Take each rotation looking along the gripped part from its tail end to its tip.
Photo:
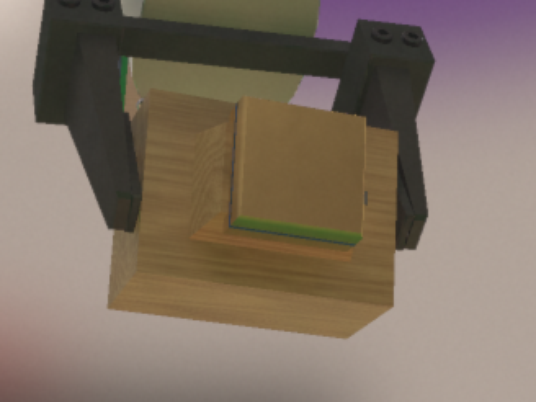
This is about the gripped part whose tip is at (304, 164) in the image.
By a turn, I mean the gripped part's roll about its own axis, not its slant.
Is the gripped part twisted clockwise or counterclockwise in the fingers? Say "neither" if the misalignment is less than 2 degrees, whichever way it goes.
counterclockwise
